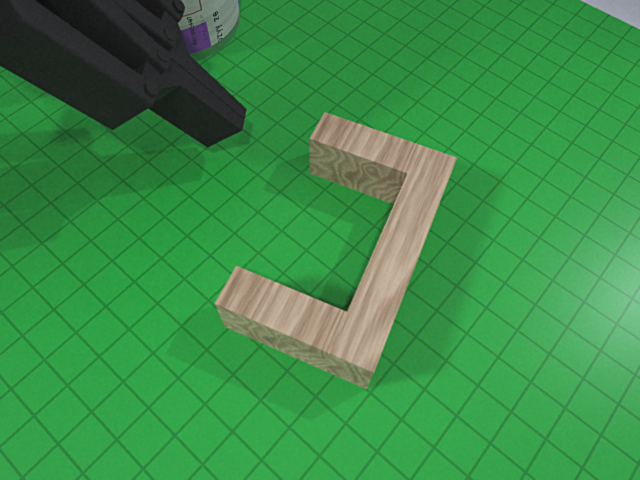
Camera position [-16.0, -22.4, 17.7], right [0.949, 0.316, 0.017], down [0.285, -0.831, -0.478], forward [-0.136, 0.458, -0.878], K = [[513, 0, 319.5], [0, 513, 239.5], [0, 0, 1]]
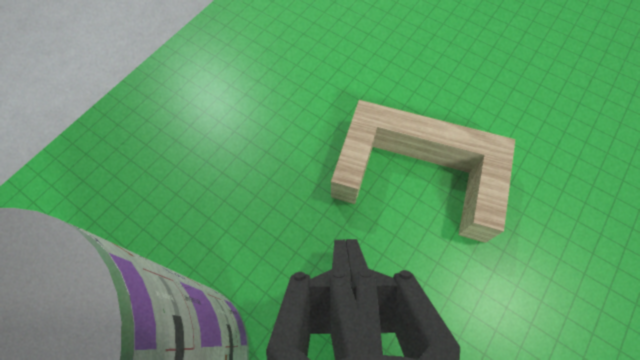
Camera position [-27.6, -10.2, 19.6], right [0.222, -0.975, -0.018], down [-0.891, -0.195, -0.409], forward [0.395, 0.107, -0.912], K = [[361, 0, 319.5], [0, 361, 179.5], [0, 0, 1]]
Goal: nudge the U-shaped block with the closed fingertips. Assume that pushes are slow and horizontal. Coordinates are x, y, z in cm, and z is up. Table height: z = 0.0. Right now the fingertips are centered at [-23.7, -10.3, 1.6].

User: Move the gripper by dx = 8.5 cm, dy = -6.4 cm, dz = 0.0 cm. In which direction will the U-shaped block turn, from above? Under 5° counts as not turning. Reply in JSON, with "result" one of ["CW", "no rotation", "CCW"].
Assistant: {"result": "CCW"}

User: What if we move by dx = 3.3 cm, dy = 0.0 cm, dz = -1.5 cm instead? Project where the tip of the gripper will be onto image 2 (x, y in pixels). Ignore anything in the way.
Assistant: [355, 206]
